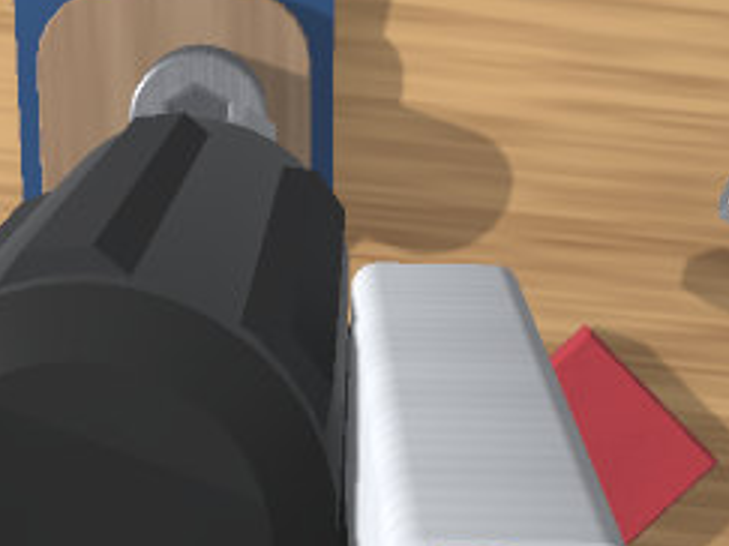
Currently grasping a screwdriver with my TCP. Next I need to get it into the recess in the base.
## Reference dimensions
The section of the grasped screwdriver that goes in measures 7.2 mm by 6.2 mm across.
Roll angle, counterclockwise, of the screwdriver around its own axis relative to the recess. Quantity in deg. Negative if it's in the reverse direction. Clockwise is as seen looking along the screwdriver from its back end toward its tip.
-1

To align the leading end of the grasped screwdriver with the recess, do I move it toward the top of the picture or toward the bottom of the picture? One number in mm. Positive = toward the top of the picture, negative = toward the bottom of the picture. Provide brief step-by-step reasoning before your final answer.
Tip at (247, 139), recess at (197, 122)
Gap along the axis ≈ 11.8 mm
Pushed straight in, it lands at (249, 124)
Its miss has a component of 1.1 px toward the bottom of the picture
Scale that way ≈ 8.53 px/mm
Offset = 1.1 / 8.53 = 0.1 mm
=> 0.1
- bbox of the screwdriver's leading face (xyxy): [223, 113, 272, 165]
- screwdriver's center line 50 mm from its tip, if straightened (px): (237, 228)
